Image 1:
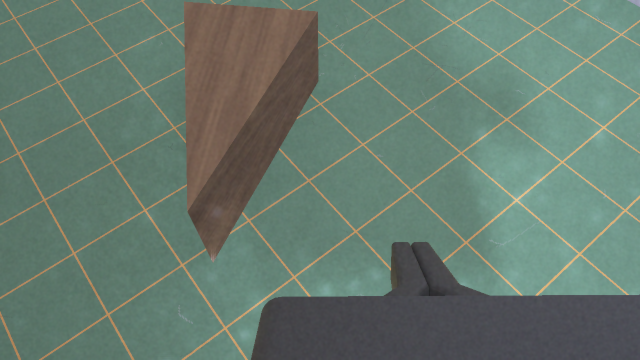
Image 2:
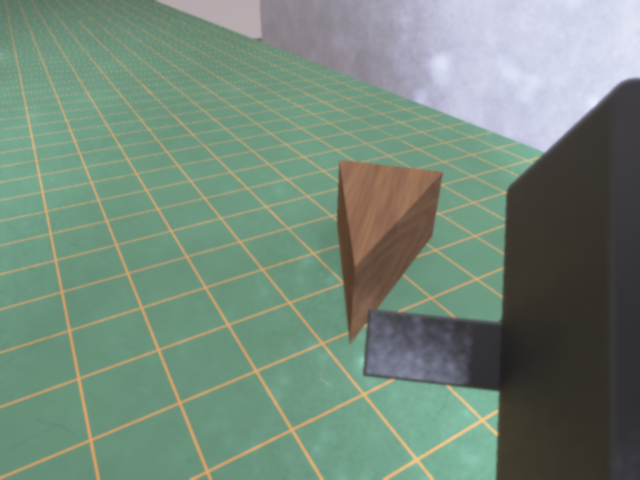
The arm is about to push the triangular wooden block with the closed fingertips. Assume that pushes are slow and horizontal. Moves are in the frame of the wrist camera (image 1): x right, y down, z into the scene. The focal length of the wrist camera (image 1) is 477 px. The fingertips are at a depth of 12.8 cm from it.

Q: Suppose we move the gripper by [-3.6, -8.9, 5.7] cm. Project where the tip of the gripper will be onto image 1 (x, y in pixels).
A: [289, 7]

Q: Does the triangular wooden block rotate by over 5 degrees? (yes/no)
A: yes
